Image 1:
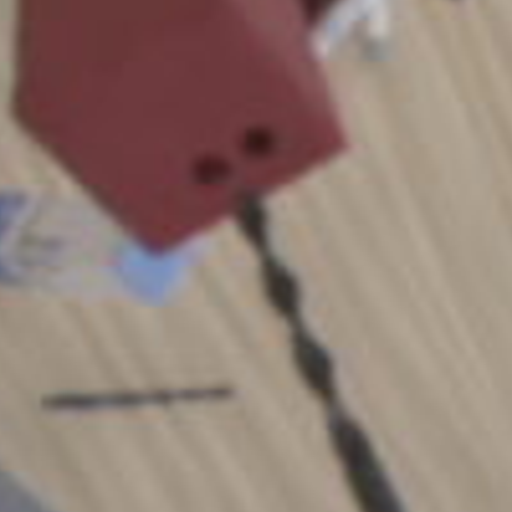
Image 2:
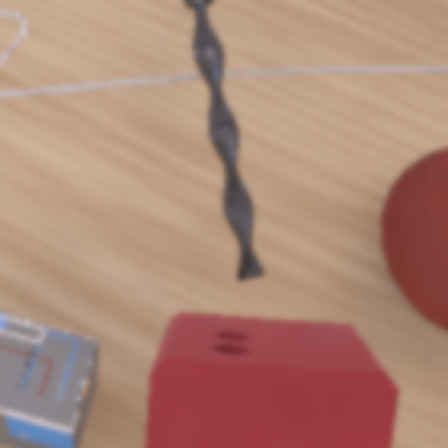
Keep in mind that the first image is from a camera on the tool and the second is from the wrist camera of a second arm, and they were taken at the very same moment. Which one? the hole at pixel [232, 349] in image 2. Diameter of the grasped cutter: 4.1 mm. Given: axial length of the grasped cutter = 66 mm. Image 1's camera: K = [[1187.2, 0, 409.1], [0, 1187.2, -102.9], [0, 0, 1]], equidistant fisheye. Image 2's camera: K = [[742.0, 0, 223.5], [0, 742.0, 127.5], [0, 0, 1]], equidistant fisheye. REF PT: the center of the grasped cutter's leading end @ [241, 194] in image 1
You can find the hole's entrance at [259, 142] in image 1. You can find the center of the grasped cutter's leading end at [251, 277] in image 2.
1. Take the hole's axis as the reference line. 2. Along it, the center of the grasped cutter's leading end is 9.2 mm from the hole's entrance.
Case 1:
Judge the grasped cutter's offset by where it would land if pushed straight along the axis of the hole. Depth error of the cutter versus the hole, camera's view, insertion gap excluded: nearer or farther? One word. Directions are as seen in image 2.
farther
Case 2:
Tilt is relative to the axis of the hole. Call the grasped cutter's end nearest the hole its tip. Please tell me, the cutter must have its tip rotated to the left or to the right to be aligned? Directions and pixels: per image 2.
To the left.
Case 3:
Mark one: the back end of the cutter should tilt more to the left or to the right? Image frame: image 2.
right
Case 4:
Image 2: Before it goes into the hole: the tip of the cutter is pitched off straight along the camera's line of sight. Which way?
Away from the lens
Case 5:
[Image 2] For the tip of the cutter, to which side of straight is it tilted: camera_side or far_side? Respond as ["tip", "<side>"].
["tip", "far_side"]
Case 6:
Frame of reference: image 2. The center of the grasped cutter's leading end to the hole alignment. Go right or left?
Left
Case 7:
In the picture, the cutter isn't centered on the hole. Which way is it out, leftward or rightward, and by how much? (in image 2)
Rightward, 2 mm
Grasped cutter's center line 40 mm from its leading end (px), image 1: [373, 491]
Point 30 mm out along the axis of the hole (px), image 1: [305, 317]
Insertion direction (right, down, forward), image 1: [-0.26, -0.45, 0.86]
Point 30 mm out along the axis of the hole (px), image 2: [251, 119]
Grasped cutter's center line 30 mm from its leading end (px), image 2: [209, 54]
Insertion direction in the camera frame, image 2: [-0.08, 1.00, -0.04]
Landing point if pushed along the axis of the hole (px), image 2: [245, 344]
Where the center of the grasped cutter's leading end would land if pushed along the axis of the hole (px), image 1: [231, 145]
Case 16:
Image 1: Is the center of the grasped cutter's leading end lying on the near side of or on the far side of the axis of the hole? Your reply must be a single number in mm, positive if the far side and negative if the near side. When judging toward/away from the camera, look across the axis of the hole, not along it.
-1
